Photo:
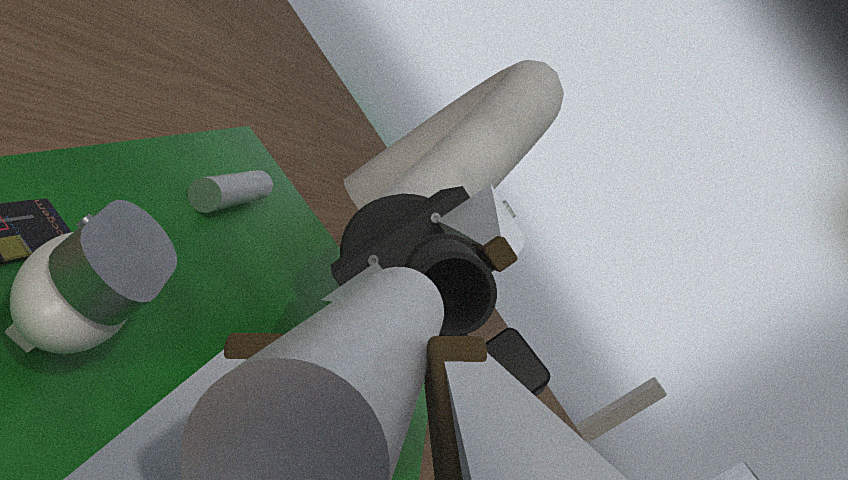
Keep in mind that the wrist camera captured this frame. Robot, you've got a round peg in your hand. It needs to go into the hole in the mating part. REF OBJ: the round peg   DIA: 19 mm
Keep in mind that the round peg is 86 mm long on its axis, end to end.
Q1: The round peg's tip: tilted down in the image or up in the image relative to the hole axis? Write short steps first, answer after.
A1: Tip at x=398, y=311
50 mm back along its center line: x=356, y=367
If it were straight, that would be at x=402, y=385
The difference has a component of 17.7 px up in the image
At about 6.96 px/mm, that's 17.7 / 6.96 = 2.5 mm
Its back end leans asin(2.5 / 50) = 3° that way, so its tip points down in the image
=> down

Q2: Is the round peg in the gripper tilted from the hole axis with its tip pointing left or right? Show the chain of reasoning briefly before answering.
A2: Tip at x=398, y=311
50 mm back along its center line: x=356, y=367
If it were straight, that would be at x=402, y=385
The difference has a component of 46.1 px left
At about 7.16 px/mm, that's 46.1 / 7.16 = 6.4 mm
Its back end leans asin(6.4 / 50) = 7° that way, so its tip points right
=> right

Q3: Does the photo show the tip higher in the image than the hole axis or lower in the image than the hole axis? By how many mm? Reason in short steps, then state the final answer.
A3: Tip at x=398, y=311, hole at x=454, y=294
Gap along the axis ≈ 64.2 mm
Pushed straight in, it lands at x=396, y=267
Its miss has a component of 27.5 px up in the image
Scale that way ≈ 3.27 px/mm
Offset = 27.5 / 3.27 = 8.4 mm
=> 8.4 mm higher

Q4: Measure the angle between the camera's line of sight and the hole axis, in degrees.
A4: 12

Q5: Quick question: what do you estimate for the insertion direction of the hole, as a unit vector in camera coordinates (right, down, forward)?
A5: [-0.05, -0.11, 0.99]

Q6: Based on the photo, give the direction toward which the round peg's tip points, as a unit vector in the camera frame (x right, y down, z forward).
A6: [0.08, -0.06, 1.00]

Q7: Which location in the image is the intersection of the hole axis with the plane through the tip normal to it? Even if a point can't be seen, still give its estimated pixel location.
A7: x=481, y=349
